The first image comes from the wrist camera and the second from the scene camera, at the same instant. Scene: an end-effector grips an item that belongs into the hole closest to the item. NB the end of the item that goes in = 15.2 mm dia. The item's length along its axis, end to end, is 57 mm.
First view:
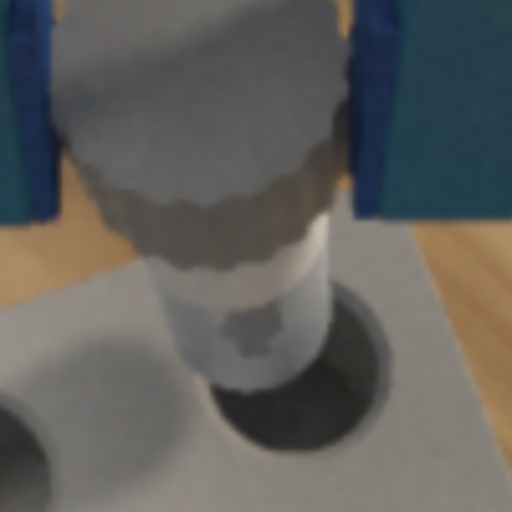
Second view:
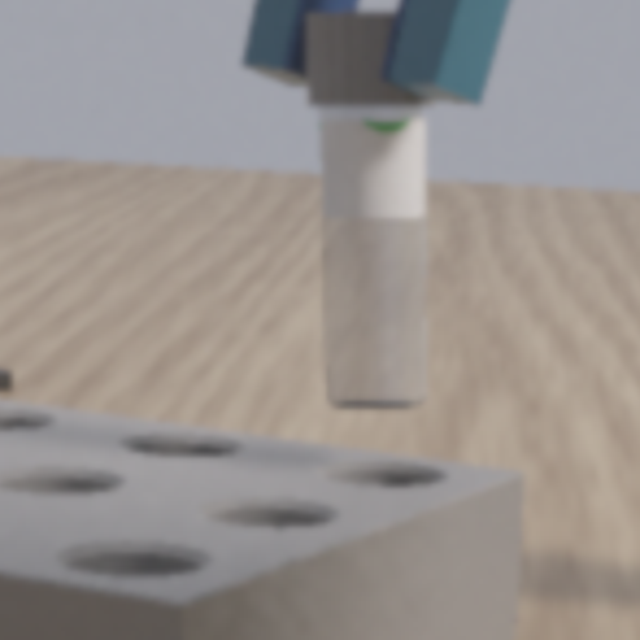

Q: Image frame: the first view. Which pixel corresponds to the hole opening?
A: x=293, y=366
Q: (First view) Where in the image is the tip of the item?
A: x=249, y=314
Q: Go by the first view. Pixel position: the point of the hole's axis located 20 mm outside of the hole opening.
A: x=304, y=310
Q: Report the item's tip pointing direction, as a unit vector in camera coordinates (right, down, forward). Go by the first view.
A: [0.12, 0.21, 0.97]
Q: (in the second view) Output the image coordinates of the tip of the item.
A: x=376, y=404
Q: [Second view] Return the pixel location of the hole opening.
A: x=382, y=473
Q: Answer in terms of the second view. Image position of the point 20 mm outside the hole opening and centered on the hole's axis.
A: x=387, y=340
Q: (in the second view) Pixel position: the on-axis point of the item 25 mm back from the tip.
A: x=373, y=237
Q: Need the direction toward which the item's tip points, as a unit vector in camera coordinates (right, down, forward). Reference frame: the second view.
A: [0.00, 0.98, 0.20]
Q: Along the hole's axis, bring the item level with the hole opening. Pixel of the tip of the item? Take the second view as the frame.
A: x=373, y=466
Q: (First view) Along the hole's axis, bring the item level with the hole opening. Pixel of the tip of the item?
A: x=247, y=340
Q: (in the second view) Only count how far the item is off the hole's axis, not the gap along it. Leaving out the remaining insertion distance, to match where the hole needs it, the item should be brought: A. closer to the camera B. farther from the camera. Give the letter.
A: A
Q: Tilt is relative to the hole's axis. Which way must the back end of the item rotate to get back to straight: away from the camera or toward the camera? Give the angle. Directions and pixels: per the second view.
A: Toward the camera, 3°
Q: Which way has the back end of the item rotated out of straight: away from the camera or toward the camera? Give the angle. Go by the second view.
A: Away from the camera, 3°
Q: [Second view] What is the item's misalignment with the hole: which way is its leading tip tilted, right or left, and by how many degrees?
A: Right, 3 degrees
